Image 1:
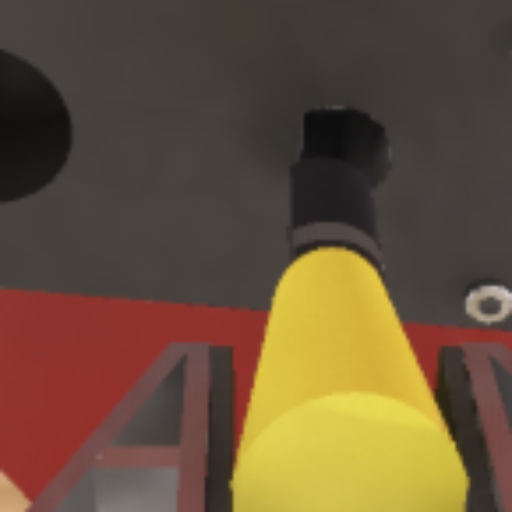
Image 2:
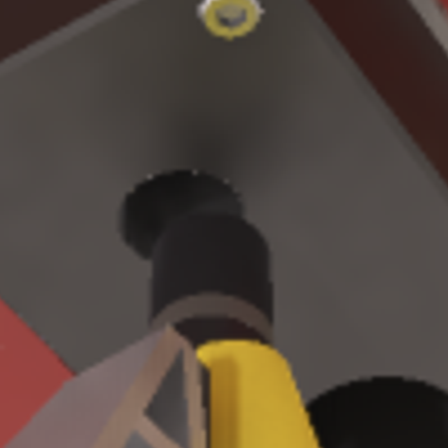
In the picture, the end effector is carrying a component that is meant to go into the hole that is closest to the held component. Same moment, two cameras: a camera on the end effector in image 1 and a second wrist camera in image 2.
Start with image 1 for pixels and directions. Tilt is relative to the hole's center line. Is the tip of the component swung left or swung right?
It's swung left.
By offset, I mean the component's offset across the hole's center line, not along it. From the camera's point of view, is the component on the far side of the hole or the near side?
The far side
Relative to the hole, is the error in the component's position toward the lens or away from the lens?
Away from the lens
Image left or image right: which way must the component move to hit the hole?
Image right
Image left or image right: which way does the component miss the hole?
Image left
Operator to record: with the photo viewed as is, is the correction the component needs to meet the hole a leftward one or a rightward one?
Rightward
